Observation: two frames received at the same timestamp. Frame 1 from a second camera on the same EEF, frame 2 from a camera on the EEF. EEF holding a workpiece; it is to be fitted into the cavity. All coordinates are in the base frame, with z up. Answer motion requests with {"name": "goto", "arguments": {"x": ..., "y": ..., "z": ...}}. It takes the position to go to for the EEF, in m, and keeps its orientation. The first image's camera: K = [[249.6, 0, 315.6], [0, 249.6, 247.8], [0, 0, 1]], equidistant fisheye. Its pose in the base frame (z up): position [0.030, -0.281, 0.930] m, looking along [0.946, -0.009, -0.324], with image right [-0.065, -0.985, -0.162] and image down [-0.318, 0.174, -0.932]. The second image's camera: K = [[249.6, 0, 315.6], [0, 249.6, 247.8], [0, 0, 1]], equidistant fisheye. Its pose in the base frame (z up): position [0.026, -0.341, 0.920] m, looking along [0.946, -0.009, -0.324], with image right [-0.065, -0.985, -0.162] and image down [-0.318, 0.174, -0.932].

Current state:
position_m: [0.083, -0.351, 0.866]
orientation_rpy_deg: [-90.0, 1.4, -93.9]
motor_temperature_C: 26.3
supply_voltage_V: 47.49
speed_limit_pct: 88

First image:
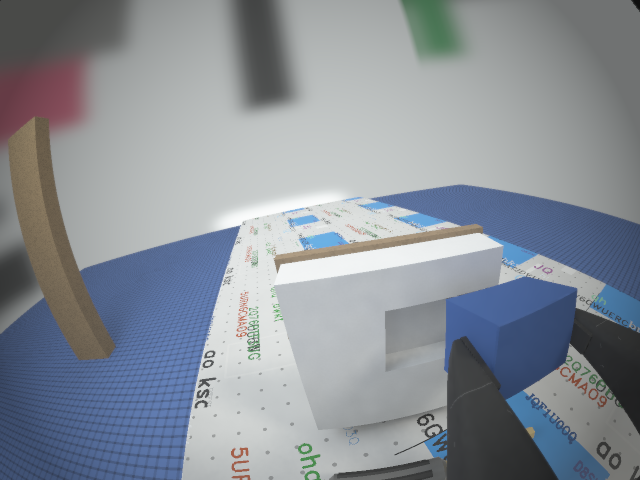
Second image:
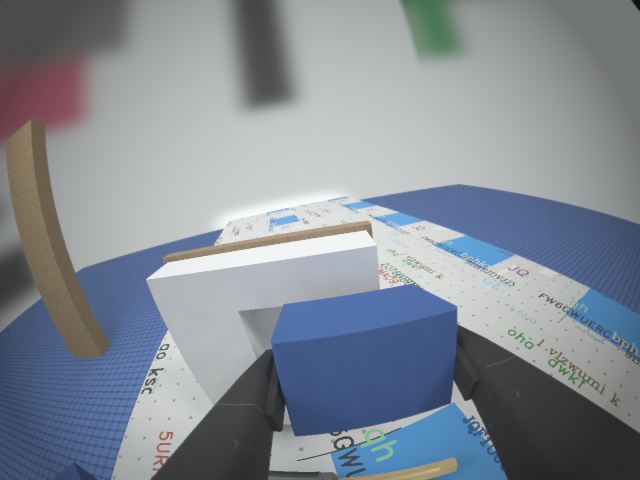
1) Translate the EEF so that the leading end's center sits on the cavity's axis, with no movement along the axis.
{"name": "goto", "arguments": {"x": 0.084, "y": -0.332, "z": 0.856}}
